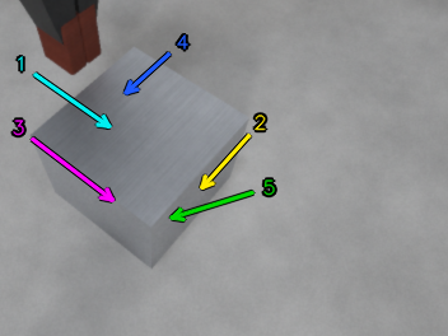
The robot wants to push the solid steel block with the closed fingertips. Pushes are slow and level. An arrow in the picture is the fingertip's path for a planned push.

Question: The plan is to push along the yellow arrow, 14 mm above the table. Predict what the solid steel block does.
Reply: It slides, and turns clockwise by about 30° (seen from above).
